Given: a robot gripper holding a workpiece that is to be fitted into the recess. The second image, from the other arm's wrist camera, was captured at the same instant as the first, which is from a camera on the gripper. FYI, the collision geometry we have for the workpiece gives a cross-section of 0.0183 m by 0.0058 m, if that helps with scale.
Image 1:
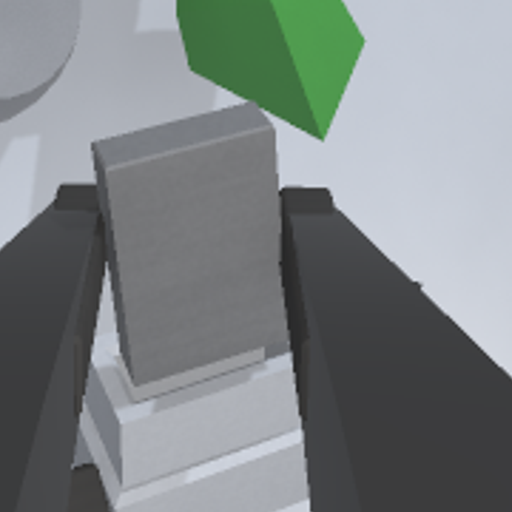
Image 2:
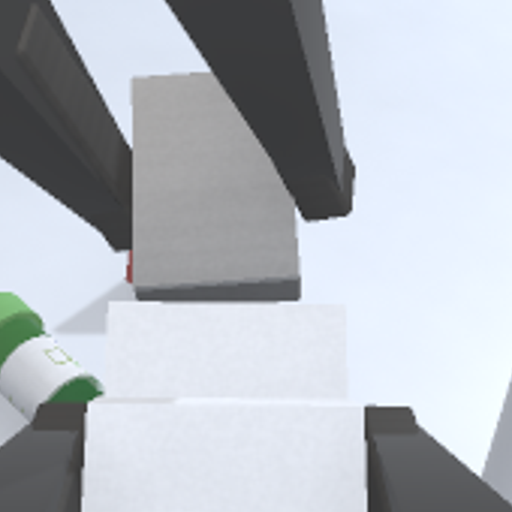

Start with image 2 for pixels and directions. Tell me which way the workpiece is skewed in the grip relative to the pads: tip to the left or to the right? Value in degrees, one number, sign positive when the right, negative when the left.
6
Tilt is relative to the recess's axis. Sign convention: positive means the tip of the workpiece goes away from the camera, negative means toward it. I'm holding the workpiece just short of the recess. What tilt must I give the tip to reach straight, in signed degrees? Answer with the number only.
7
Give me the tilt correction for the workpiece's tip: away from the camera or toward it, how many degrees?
Away from the camera, 7°
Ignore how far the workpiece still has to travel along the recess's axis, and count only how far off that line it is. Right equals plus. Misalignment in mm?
-0.9 mm
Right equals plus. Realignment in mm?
0.9 mm
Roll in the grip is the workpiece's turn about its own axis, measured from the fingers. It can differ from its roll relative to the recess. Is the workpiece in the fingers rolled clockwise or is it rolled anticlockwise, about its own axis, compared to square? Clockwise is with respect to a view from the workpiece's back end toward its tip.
Anticlockwise
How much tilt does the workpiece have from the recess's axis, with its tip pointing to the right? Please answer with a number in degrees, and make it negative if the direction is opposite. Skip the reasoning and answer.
3
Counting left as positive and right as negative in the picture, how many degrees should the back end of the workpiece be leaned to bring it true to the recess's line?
-3°
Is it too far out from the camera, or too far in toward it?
Too far in toward the camera, 2.1 mm.
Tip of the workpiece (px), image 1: x=204, y=348
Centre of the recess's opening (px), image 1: x=204, y=348
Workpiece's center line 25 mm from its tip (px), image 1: x=185, y=164
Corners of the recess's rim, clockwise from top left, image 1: x=113, y=351, x=267, y=302, x=294, y=345, x=135, y=397
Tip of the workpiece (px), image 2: x=218, y=295
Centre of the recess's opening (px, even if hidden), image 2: x=226, y=322
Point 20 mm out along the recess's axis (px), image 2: x=228, y=161
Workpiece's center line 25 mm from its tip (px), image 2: x=210, y=111
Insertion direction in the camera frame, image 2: [-0.01, 0.92, -0.38]
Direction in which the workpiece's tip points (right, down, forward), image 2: [0.05, 0.87, -0.49]
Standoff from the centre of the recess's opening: 2.4 mm
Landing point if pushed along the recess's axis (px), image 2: x=218, y=315
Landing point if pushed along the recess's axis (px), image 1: x=204, y=363
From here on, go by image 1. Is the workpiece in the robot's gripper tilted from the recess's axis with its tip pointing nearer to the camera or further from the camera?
Nearer
